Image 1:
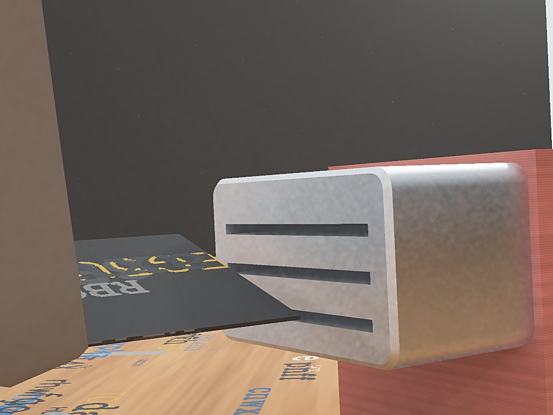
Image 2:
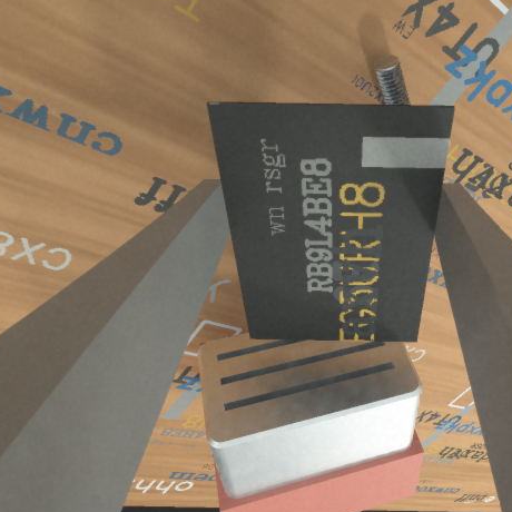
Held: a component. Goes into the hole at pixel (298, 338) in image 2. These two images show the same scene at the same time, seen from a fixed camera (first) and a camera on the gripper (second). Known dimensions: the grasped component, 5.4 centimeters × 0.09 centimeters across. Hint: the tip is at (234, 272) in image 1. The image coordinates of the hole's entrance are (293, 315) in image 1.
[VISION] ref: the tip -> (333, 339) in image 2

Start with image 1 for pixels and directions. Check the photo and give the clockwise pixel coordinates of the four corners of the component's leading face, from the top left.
(182, 235), (297, 312), (297, 317), (182, 239)

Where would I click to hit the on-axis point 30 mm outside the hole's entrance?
(170, 331)

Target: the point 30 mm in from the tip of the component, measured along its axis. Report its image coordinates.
(109, 284)

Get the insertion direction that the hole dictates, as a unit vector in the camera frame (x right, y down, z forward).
[0.84, -0.05, 0.54]

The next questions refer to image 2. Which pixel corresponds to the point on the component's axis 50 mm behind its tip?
(332, 226)

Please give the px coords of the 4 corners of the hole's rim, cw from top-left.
(216, 354), (374, 318), (376, 323), (217, 361)

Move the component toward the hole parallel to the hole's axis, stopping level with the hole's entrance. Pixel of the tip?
(333, 355)

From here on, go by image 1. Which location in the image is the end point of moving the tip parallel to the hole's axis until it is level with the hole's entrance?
(267, 269)

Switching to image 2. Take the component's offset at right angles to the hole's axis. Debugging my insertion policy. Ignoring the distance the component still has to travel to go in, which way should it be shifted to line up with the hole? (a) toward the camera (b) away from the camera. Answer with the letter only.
b

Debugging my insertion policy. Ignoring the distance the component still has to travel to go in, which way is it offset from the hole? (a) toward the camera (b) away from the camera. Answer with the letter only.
a

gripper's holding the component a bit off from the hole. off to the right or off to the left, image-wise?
to the right

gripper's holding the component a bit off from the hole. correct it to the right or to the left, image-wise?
to the left

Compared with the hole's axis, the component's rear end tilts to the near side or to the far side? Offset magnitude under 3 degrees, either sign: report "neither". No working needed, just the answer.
neither

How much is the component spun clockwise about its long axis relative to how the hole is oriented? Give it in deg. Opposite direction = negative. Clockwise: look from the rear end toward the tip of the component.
+17

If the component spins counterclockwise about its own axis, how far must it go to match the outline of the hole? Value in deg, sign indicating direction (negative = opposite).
+17

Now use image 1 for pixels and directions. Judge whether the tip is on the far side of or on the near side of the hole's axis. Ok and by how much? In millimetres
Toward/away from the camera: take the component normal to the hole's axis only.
Far side, 9 mm

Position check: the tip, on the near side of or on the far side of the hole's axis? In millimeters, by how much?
Far side, 9 mm
